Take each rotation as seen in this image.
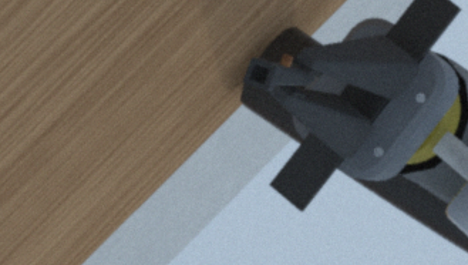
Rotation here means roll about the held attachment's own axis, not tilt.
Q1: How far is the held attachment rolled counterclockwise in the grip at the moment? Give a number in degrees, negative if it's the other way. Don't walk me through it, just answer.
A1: 17
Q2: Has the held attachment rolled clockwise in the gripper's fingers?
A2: no
